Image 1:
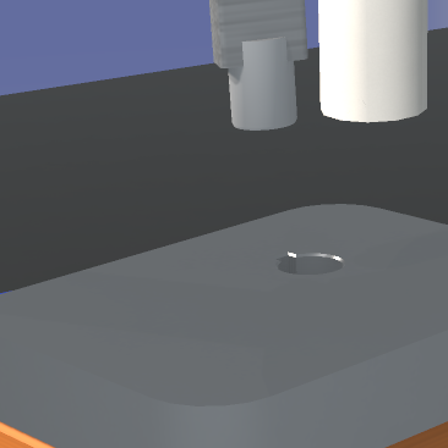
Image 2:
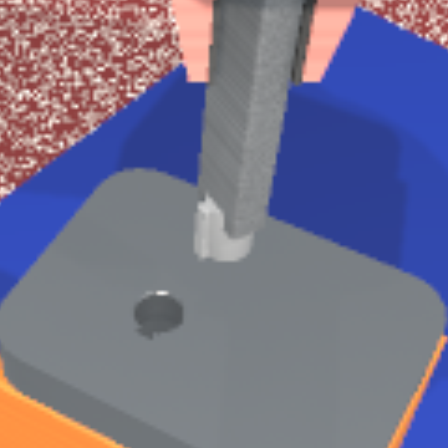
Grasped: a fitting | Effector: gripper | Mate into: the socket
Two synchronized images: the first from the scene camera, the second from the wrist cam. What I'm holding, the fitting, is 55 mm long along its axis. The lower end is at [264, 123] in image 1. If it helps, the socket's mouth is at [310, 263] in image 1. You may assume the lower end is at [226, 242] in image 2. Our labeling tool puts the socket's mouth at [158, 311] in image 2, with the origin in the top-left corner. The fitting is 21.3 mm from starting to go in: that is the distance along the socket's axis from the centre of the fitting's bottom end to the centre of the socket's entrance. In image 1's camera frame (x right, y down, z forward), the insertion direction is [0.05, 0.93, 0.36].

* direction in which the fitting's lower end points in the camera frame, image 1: [0.08, 0.93, 0.35]
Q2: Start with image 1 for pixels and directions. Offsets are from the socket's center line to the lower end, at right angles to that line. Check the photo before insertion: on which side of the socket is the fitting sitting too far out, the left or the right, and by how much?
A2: The left, 5.3 mm
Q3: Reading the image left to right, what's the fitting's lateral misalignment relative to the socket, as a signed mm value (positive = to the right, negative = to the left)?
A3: -5.3 mm
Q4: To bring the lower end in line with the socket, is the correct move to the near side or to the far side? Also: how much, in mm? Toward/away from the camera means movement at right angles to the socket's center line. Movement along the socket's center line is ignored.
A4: 8.8 mm to the far side
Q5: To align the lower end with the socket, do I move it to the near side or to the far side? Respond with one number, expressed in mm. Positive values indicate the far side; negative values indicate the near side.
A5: 8.8
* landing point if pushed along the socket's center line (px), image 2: [216, 323]
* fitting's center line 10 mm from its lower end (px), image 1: [259, 42]
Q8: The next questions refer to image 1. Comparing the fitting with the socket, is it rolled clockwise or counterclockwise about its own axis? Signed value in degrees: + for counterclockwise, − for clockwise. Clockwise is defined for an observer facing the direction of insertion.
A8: -31
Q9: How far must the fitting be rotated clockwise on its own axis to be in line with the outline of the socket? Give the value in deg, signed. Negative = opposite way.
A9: -31
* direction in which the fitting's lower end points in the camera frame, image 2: [0.01, 0.56, 0.83]
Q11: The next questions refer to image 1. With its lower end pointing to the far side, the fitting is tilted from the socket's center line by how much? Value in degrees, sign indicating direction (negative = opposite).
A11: 0
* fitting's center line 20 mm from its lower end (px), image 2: [237, 152]
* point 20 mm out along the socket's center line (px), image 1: [306, 115]
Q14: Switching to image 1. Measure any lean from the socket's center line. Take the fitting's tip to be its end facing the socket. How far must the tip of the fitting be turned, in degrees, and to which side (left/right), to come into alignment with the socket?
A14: 2 degrees, left
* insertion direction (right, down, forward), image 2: [0.01, 0.59, 0.81]
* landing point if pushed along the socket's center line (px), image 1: [269, 286]
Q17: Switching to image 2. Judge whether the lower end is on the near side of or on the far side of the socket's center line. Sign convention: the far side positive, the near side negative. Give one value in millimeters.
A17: -1.6
